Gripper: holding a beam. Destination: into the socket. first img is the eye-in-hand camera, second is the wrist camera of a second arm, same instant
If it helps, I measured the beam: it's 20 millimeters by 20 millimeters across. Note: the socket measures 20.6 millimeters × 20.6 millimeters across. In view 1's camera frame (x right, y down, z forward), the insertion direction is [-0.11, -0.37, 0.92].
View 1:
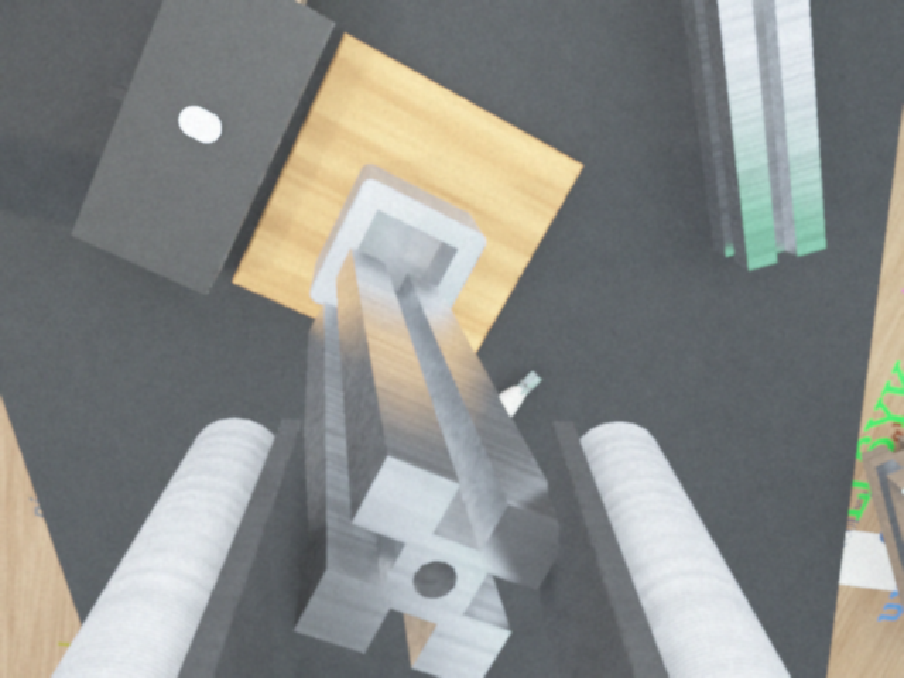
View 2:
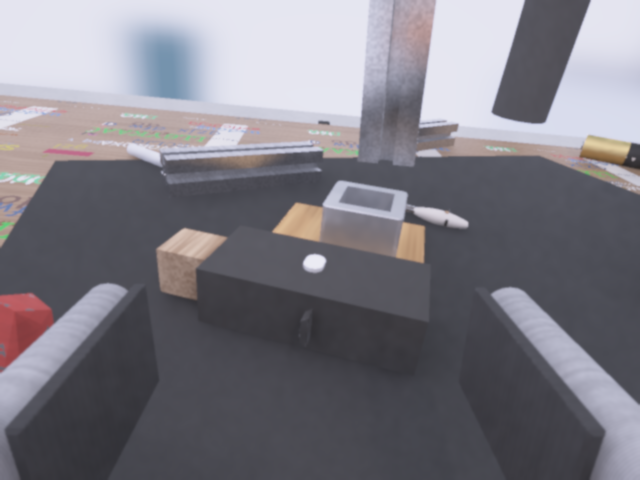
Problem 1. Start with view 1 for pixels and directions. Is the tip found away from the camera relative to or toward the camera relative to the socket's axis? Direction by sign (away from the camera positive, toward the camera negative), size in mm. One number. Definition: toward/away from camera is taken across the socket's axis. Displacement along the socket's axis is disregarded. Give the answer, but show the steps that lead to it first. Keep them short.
View 1: tip at [374, 310], socket at [398, 268]
View 2: tip at [388, 157], socket at [367, 198]
Let g be the gap along the axis, d the offset away from view 1's camera, and s the offset to the right in view 1
s ≈ -6.2 mm
In view 1 it looks 7.5 mm out along the axis: 0.29 g + 0.96 d + 0.06 s = 7.5
In view 2 it looks 16.2 mm out along the axis: 0.93 g + 0.17 d + 0.32 s = 16.2
Solving: g = 19.1 mm, d = 2.4 mm
So: 2.4

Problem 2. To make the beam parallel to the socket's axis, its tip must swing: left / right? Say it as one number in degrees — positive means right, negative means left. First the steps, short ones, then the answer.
Tip at [374, 310]
50 mm back along its center line: [396, 409]
If it were straight, that would be at [381, 426]
The difference has a component of 16.8 px right
At about 6.93 px/mm, that's 16.8 / 6.93 = 2.4 mm
Its rear end leans asin(2.4 / 50) = 3° that way, so its tip points left
So: 3

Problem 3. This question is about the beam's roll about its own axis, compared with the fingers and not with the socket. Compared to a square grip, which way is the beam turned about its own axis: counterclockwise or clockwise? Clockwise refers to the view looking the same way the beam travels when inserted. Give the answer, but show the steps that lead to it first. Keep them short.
Across its tip, its midline runs from [329, 289] to [417, 329]
Square in the fingers, that would run from [325, 311] to [422, 308]
So it's rolled about 27° clockwise
So: Clockwise

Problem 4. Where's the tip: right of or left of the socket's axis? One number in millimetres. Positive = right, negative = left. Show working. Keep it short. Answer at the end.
Tip at [374, 310], socket at [398, 268]
Gap along the axis ≈ 19.0 mm
Pushed straight in, it lands at [372, 282]
Its miss has a component of 27.2 px left
Scale that way ≈ 4.38 px/mm
Offset = 27.2 / 4.38 = 6.2 mm
So: -6.2

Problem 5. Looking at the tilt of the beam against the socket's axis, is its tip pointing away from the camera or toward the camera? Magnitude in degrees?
Away, 3°
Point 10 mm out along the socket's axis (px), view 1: [400, 282]
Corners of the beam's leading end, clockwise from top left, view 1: [351, 246], [439, 287], [395, 370], [308, 332]
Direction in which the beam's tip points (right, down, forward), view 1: [-0.15, -0.32, 0.94]
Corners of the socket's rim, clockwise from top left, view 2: [347, 185], [394, 193], [390, 212], [338, 202]
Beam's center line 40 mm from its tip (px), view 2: [400, 39]
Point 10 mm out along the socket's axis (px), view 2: [371, 174]
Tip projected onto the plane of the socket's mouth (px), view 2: [379, 203]

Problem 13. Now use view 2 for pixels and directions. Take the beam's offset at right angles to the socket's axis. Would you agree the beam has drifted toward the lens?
Yes

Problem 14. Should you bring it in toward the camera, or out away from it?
Out away from it

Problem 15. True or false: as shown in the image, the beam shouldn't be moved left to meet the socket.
False

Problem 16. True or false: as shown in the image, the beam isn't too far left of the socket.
True
